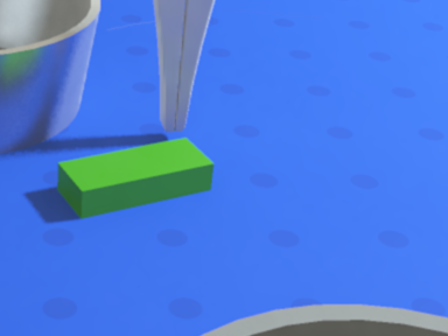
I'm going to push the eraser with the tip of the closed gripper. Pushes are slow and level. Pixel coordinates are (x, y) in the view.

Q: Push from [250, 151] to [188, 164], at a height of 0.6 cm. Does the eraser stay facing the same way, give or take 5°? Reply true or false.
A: true
